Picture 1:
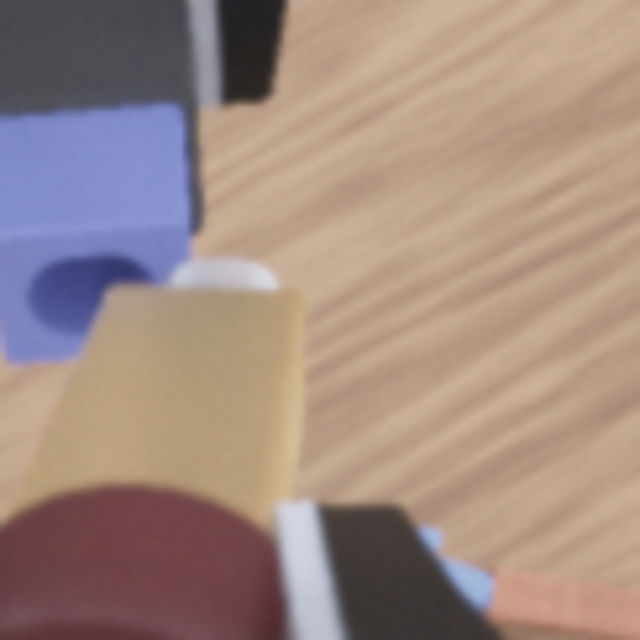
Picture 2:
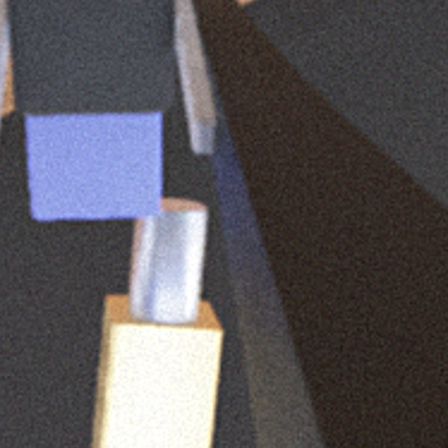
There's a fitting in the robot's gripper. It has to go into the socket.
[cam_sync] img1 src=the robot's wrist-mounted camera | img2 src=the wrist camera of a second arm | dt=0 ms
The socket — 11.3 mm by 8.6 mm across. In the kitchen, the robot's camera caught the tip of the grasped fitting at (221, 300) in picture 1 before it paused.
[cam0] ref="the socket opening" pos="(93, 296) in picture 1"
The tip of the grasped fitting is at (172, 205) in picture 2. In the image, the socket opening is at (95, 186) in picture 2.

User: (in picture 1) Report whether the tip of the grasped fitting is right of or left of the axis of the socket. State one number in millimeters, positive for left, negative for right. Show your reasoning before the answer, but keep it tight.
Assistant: Tip at (221, 300), socket at (93, 296)
Gap along the axis ≈ 2.9 mm
Pushed straight in, it lands at (220, 278)
Its miss has a component of 127.6 px right
Scale that way ≈ 11.83 px/mm
Offset = 127.6 / 11.83 = 10.8 mm
Answer: -10.8
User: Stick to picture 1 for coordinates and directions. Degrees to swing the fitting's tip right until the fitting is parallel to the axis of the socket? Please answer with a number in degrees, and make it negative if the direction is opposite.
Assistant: -7
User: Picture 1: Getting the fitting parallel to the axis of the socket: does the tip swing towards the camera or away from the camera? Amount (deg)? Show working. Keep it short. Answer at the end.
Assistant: If it were straight, the fitting would be seen about 39° from end-on
It's seen about 17° from end-on
Its tail end leans 39 - 17 = 22° towards the camera, so its tip points away from the camera
Answer: Towards, 22 degrees
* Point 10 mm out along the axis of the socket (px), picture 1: (94, 374)
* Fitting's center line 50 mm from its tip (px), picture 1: (156, 532)
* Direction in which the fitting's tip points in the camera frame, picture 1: [0.13, -0.43, 0.89]
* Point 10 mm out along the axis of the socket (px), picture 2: (96, 242)
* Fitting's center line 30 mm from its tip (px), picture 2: (152, 411)
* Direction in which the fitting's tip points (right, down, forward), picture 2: [0.09, -0.99, -0.06]
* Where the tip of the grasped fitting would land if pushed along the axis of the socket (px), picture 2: (173, 188)
